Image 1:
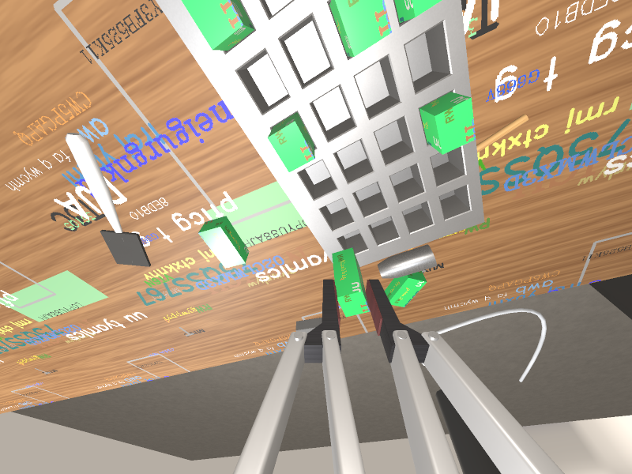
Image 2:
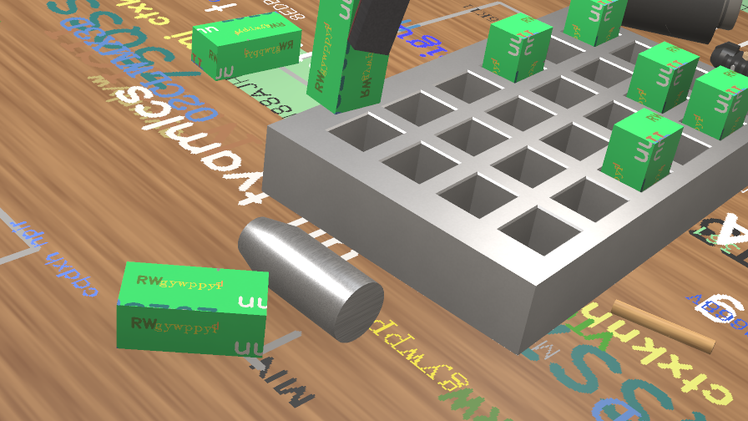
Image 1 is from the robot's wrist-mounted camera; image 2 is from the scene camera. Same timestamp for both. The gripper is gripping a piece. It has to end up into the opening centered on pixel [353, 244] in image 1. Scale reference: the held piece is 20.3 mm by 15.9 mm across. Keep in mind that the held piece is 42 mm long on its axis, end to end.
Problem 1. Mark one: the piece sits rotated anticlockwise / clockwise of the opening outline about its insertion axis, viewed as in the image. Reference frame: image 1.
clockwise
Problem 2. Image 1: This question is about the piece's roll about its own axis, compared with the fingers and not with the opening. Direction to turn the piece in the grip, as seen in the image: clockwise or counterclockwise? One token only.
clockwise
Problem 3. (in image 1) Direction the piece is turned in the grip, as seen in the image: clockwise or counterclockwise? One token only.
counterclockwise
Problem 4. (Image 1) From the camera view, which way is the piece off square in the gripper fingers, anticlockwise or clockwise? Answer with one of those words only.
anticlockwise
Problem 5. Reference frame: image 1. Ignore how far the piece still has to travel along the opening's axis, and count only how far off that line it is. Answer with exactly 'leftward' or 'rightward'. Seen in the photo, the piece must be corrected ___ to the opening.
rightward
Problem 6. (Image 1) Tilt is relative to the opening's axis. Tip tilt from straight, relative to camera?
2° away from the camera.
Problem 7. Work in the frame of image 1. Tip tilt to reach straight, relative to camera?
2° toward the camera.
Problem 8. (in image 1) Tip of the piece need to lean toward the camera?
Yes
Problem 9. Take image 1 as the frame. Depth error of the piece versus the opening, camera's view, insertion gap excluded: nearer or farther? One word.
farther
